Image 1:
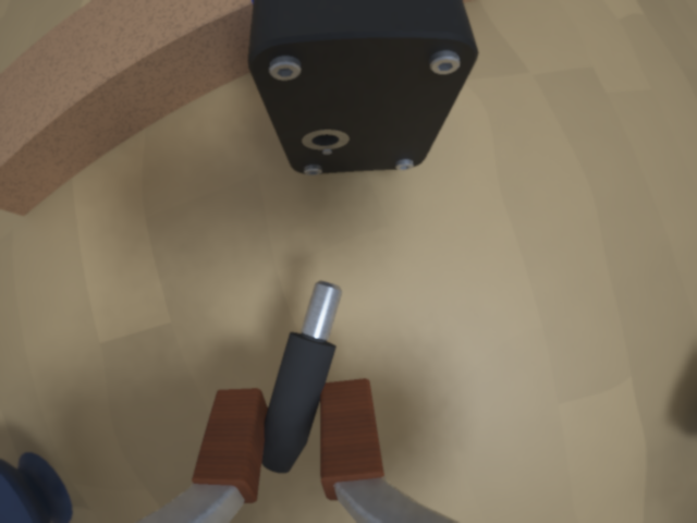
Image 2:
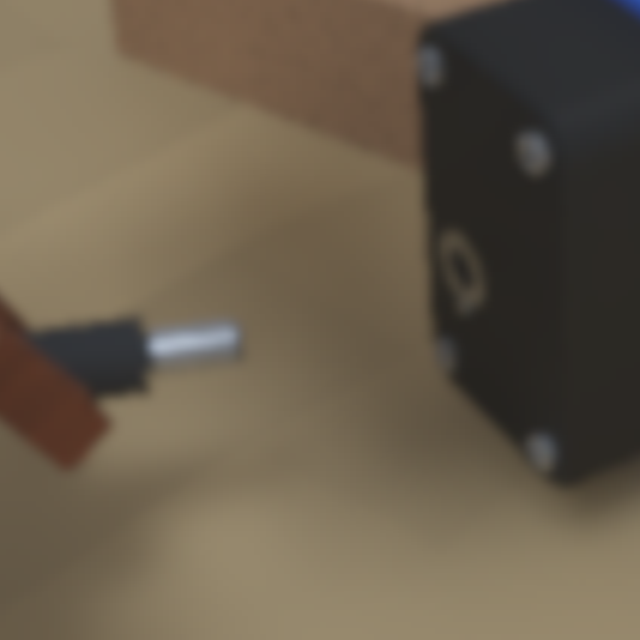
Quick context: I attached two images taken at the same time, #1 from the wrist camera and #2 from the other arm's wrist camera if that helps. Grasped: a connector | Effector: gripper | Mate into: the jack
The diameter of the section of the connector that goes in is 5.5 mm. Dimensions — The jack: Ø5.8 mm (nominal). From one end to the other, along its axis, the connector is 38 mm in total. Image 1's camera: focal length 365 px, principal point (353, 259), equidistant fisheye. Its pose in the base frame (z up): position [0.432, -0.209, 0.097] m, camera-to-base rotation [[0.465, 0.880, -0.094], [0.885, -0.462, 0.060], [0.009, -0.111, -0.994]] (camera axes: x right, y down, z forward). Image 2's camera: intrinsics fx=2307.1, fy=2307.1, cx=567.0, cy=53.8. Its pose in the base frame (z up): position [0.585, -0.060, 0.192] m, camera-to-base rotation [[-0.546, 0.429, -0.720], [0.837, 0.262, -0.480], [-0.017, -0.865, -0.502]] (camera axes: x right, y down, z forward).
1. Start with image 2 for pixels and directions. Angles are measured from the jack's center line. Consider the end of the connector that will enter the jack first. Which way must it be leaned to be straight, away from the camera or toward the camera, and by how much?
Away from the camera, 16°
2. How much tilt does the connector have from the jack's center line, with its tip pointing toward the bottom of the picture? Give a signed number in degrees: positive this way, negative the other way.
13
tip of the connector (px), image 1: (330, 283)
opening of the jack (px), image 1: (325, 140)
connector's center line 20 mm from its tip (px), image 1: (299, 383)
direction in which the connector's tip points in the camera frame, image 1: [0.29, -0.95, 0.12]
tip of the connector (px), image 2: (241, 341)
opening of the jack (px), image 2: (462, 268)
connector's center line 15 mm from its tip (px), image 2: (110, 358)
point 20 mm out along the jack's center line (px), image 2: (316, 324)
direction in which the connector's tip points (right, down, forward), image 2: [0.98, -0.11, 0.19]
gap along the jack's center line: 29.4 mm
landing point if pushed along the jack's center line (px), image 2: (459, 258)
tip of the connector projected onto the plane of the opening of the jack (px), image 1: (322, 138)
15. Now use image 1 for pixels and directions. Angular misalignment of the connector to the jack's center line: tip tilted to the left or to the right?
right
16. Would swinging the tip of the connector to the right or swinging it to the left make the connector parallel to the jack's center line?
left
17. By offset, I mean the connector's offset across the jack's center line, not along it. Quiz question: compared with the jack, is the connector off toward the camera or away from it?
Toward it
